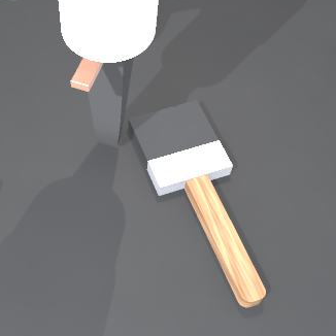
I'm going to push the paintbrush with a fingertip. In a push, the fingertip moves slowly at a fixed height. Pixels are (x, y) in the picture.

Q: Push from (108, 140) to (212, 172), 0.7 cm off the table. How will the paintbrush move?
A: It slides, and turns clockwise by about 20° (seen from above).
